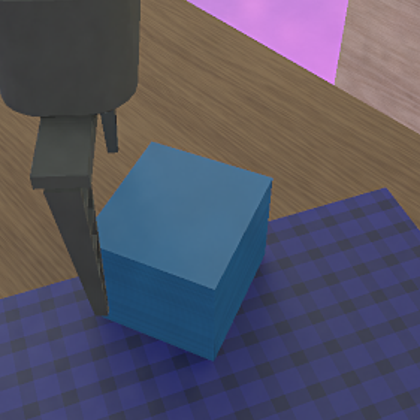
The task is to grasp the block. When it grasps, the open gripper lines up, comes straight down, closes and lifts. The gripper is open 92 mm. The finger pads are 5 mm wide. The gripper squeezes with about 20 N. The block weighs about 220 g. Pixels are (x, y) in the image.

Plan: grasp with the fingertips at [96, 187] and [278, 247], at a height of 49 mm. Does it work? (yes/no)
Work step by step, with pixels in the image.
Way in: clear.
The fingers overlap it by 8 mm from their tips.
Width at the pads: 62 mm
Once gripped, the pads press on it head-on.
Weight: about 220 g
Center of mass: [181, 248], 3 mm horizontally from the middle of where it's gripped
The pads can hold that.
Answer: yes
